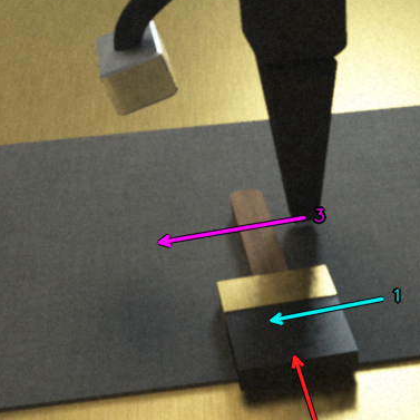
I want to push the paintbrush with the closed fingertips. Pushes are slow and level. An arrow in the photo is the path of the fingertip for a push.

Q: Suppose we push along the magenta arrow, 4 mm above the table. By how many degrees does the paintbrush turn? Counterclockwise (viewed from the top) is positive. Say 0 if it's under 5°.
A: 37
